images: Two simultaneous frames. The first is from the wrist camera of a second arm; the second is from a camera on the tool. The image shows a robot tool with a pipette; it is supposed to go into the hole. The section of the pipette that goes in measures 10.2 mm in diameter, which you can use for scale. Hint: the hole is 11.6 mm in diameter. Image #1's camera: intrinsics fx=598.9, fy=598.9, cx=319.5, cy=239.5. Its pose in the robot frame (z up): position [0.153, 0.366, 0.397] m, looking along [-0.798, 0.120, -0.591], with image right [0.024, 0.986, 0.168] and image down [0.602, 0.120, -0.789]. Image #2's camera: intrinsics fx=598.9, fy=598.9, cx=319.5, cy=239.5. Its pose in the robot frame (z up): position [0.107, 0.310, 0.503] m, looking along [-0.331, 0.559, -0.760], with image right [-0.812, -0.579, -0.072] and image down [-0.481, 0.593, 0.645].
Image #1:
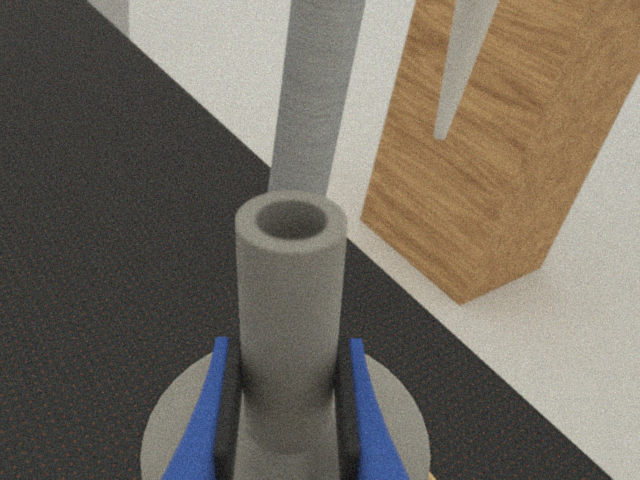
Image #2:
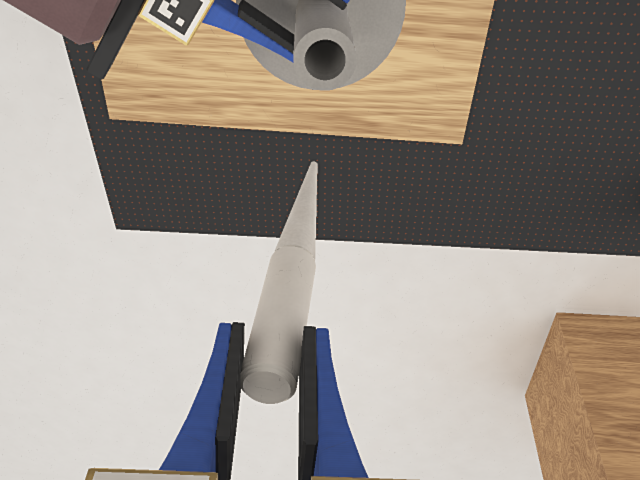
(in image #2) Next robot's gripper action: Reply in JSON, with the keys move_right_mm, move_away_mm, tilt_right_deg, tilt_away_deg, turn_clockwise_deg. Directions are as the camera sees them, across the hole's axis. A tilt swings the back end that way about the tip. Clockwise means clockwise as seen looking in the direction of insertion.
{"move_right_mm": 4.5, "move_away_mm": -28.3, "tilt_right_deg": 6, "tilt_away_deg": 0, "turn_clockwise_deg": 0}

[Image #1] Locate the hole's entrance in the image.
(291, 219)

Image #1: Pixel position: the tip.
(439, 136)

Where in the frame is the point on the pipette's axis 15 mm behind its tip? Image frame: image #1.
(462, 52)

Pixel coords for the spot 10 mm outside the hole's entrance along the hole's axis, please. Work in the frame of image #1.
(292, 163)

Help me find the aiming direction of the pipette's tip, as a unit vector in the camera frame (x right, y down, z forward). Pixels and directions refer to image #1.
[-0.11, 0.75, 0.65]

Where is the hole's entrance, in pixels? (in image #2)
(325, 60)

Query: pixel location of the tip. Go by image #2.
(314, 164)

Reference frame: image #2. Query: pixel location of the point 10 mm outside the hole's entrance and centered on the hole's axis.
(326, 72)

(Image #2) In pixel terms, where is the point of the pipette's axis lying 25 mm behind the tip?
(304, 209)

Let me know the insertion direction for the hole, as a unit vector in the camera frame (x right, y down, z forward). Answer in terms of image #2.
[-0.02, -0.58, 0.82]

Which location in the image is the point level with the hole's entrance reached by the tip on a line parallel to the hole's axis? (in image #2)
(313, 151)

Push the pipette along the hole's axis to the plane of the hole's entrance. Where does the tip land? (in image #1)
(431, 179)

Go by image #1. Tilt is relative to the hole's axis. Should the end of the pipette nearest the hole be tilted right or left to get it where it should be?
right

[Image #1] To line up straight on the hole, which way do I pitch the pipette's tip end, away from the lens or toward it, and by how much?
Toward the lens, 5°

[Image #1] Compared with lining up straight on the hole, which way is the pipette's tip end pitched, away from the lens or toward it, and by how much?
Away from the lens, 5°

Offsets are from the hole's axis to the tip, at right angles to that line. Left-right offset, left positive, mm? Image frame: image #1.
-23 mm
